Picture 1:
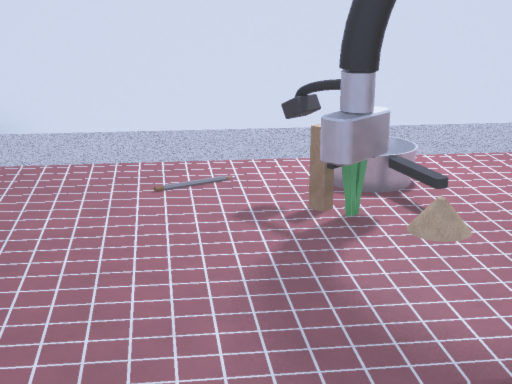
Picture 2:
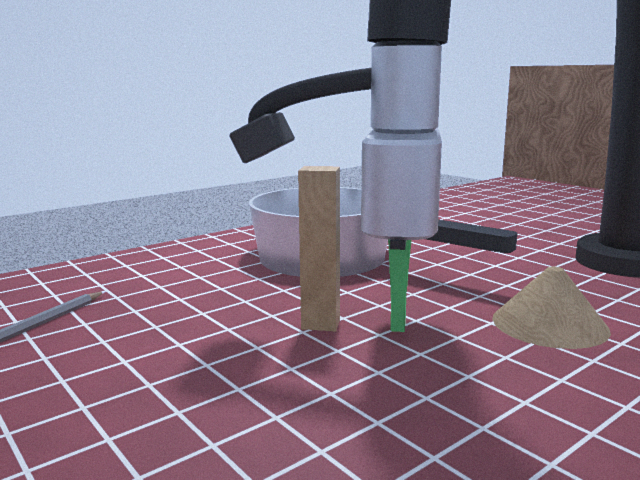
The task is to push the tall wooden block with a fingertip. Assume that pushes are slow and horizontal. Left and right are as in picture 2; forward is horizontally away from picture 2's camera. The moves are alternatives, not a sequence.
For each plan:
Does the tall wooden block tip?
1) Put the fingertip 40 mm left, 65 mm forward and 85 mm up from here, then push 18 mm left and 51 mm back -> Yes
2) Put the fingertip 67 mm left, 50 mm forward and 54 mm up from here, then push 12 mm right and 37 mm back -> Yes
